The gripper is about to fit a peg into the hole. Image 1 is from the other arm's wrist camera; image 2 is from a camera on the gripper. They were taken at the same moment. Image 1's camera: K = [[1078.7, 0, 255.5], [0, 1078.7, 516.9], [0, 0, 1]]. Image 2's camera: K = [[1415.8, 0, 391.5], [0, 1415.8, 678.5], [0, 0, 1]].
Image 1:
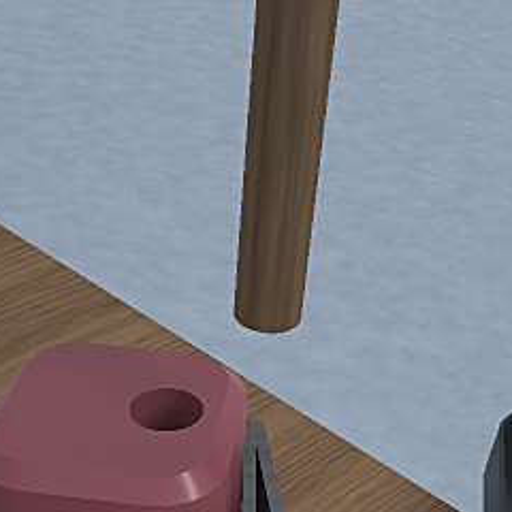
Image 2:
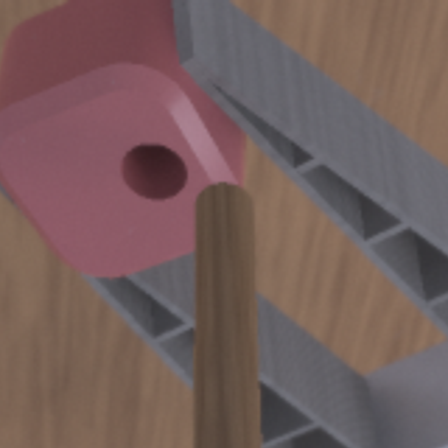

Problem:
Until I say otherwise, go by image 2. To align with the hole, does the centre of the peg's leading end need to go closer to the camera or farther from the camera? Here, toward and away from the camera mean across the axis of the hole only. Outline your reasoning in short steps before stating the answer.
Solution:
Image 2: tip at (224, 207), hole at (154, 172)
Image 1: tip at (267, 314), hole at (166, 409)
Let g be the gap along the axis, d the offset away from image 2's camera, and s the offset to the right in image 2
s ≈ 9.2 mm
In image 2 it looks 2.7 mm out along the axis: 0.6 g + 0.8 d - 0.03 s = 2.7
In image 1 it looks 10.0 mm out along the axis: 0.82 g - 0.41 d - 0.4 s = 10.0
Solving: g = 13.5 mm, d = -6.4 mm
Final answer: farther

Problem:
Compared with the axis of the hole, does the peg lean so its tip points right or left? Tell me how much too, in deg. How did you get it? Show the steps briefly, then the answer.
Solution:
Tip at (224, 207)
30 mm back along its center line: (226, 377)
If it were straight, that would be at (214, 377)
The difference has a component of 12.2 px right
At about 8.94 px/mm, that's 12.2 / 8.94 = 1.4 mm
Its tail end leans asin(1.4 / 30) = 3° that way, so its tip points left
Final answer: 3° left
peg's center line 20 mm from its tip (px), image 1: (284, 134)
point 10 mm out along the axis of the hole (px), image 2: (149, 221)
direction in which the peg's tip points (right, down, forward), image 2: [-0.07, -0.83, 0.56]
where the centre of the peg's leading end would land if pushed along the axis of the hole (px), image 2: (228, 140)
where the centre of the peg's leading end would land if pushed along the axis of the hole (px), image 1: (262, 417)
